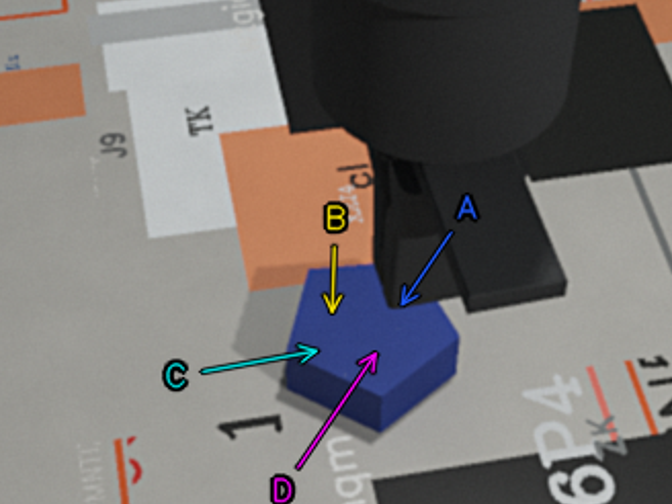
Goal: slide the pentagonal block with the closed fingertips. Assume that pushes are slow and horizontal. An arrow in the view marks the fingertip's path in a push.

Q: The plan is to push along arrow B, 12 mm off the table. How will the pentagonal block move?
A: It slides, and turns counterclockwise by about 10° (seen from above).

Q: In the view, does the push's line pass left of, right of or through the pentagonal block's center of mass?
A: Left of it

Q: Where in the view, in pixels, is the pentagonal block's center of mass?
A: (369, 340)

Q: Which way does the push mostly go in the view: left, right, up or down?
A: down

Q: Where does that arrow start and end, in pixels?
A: From (334, 246) to (332, 311)
